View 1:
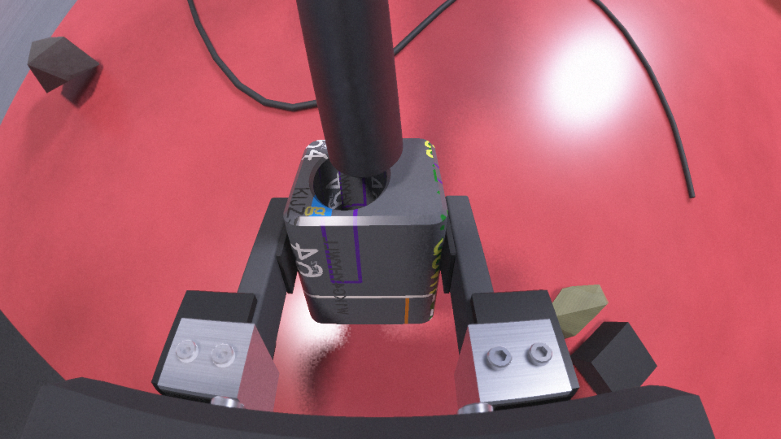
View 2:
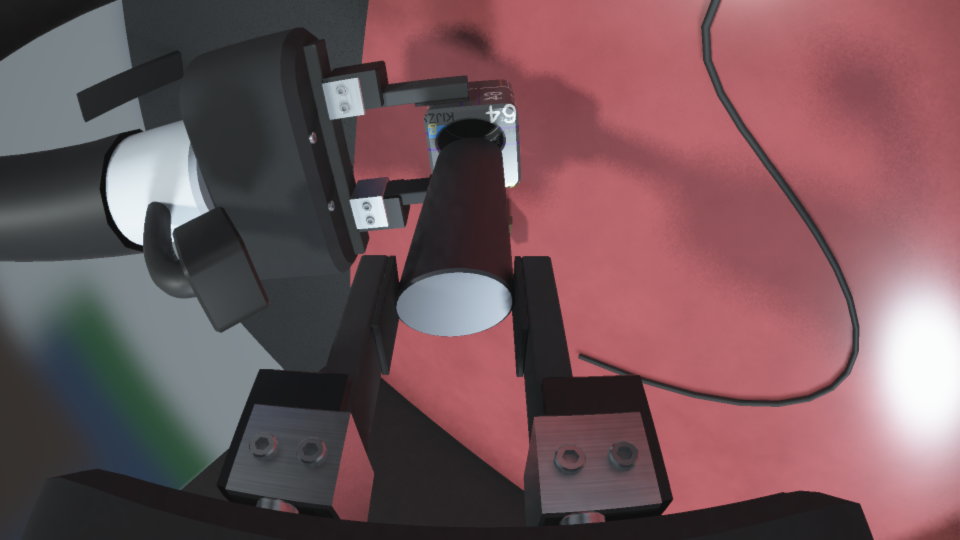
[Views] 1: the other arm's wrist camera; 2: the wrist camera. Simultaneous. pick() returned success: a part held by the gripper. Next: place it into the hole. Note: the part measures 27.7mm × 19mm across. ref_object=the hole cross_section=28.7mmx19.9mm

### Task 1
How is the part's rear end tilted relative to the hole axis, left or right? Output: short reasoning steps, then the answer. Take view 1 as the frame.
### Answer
Tip at [365, 148]
30 mm back along its center line: [347, 32]
If it were straight, that would be at [361, 31]
The difference has a component of 13.5 px left
At about 4.62 px/mm, that's 13.5 / 4.62 = 2.9 mm
Its rear end leans asin(2.9 / 30) = 6° that way, so its tip points right
Answer: Left
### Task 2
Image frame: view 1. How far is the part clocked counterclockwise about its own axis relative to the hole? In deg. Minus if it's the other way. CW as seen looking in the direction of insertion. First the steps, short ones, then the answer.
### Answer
Across its tip, its midline runs from [332, 153] to [399, 143]
Matched to the hole, that would run from [332, 152] to [400, 145]
So it's rolled about 5° counterclockwise
Answer: 5
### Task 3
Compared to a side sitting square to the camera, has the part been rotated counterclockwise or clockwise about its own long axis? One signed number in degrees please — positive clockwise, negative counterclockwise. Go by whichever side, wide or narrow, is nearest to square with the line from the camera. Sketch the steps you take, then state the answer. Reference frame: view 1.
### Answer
Across its tip, its midline runs from [332, 153] to [399, 143]
Square to the camera, that would run from [332, 154] to [399, 143]
So it's rolled about 2° clockwise
Answer: 2
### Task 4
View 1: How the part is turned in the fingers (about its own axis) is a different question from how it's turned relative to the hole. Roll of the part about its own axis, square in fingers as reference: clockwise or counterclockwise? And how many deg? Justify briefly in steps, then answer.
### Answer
Across its tip, its midline runs from [332, 153] to [399, 143]
Square in the fingers, that would run from [332, 150] to [399, 146]
So it's rolled about 10° counterclockwise
Answer: Counterclockwise, 10°
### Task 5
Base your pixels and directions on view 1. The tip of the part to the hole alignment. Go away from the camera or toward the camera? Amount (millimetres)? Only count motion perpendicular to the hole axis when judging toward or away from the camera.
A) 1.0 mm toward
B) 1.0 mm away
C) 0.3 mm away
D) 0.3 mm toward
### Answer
B
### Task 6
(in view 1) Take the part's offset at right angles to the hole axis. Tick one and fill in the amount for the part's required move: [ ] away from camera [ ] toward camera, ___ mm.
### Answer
Away from camera, 1.0 mm
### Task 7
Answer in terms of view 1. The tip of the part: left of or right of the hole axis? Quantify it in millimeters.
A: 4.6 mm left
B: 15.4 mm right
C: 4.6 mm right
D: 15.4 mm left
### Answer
C
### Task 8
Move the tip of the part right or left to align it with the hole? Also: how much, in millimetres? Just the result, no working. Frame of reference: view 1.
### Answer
Left, 4.6 mm
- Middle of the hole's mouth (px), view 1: [349, 174]
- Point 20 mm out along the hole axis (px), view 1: [344, 105]
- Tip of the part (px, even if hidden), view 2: [469, 158]
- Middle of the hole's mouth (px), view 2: [470, 141]
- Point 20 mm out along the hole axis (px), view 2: [469, 160]
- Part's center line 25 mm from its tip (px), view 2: [467, 180]
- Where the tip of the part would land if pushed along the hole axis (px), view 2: [470, 151]
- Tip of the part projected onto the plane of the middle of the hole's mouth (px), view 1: [367, 174]
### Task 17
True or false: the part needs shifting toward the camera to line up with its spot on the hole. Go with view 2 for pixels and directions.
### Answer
True
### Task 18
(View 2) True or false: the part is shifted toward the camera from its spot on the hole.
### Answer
False
